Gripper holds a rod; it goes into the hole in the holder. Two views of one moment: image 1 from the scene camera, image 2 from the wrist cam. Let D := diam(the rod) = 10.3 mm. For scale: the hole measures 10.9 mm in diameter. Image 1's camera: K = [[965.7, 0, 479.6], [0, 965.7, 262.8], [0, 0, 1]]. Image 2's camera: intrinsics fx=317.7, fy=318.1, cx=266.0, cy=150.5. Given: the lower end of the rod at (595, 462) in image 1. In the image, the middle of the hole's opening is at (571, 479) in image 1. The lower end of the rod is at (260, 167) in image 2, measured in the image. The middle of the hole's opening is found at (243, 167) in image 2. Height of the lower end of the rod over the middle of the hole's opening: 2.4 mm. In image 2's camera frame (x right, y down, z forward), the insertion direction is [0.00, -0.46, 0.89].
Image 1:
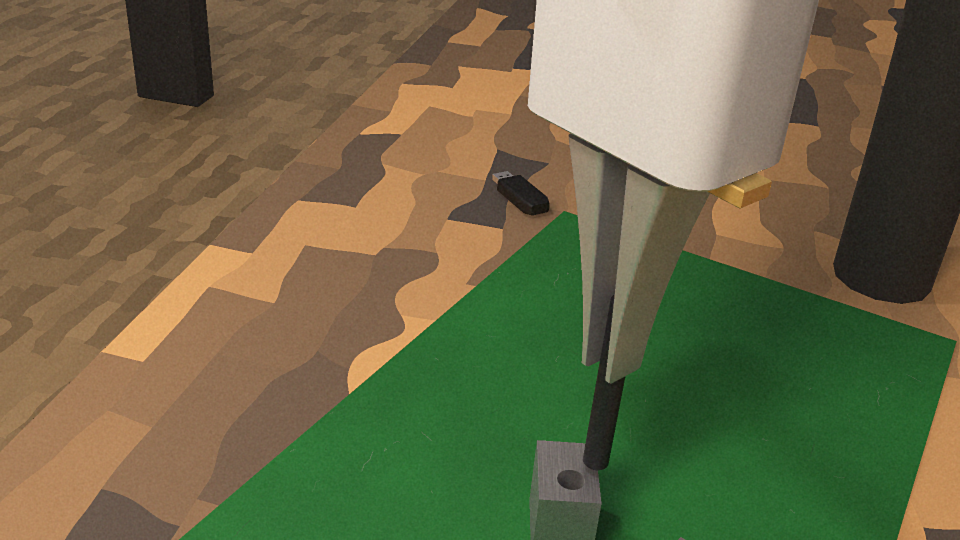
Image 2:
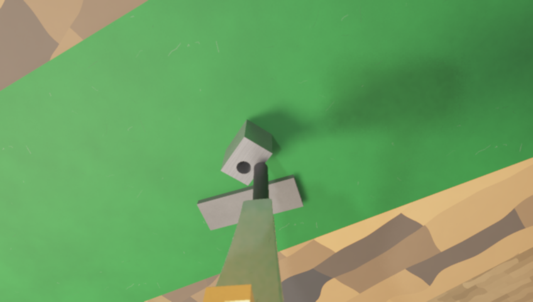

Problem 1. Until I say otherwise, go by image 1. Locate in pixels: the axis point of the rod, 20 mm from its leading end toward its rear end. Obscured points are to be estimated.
(602, 423)
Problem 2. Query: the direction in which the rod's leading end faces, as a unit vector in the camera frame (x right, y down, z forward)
[-0.08, 0.85, 0.51]
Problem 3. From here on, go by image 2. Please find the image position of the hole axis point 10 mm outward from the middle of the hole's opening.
(242, 174)
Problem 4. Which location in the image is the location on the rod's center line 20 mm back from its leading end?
(260, 183)
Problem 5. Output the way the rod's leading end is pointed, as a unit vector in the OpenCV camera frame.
[-0.02, -0.46, 0.89]
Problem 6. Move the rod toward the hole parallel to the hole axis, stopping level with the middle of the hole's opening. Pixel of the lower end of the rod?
(260, 166)
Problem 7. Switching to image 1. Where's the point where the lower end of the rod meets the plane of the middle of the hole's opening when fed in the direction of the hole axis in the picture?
(594, 466)
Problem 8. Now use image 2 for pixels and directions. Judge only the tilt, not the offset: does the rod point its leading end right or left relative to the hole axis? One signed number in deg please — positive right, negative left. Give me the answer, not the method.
-1
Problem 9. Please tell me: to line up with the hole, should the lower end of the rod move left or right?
left
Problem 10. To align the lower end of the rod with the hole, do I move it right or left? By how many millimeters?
12 mm left
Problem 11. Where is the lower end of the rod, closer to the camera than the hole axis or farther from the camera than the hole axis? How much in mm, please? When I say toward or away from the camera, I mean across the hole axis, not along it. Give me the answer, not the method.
2 mm closer
